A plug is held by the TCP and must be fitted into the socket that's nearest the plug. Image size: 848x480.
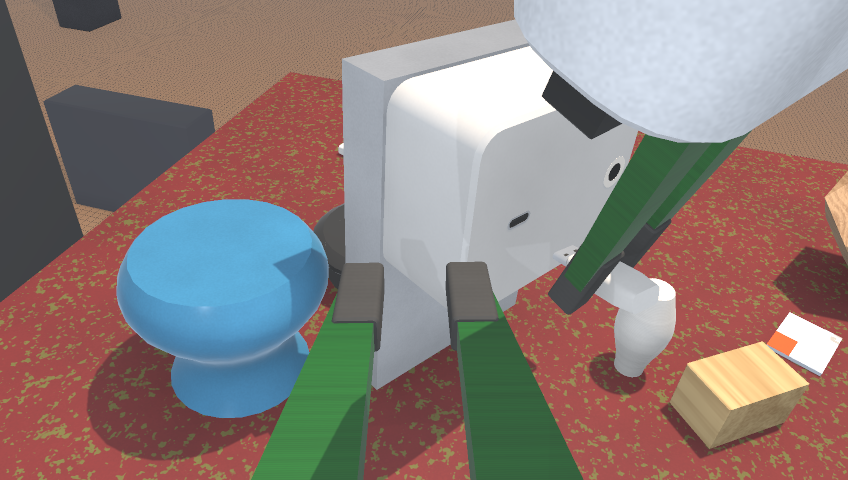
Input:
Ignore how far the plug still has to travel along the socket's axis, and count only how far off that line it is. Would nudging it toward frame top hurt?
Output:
No
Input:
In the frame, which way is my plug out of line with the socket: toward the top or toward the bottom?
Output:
bottom
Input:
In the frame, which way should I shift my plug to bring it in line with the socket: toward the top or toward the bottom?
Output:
top
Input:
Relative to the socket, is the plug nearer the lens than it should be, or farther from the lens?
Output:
Farther
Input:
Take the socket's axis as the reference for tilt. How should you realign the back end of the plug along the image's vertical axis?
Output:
Tilt it down
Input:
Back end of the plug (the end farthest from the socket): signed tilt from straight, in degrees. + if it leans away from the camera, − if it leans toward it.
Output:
-16°
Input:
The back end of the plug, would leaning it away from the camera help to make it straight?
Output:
Yes
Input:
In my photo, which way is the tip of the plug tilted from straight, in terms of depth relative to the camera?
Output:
Away from the camera
